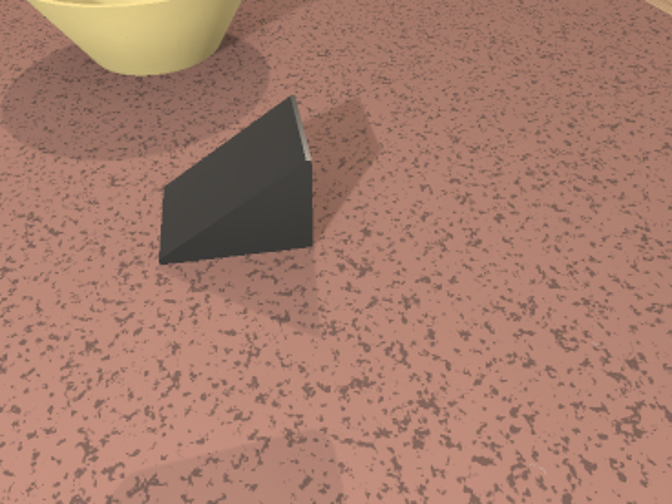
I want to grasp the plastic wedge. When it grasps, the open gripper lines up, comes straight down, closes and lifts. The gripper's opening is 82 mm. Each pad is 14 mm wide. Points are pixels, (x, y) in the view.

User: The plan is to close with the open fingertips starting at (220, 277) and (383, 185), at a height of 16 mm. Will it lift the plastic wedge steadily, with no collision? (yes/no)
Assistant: no
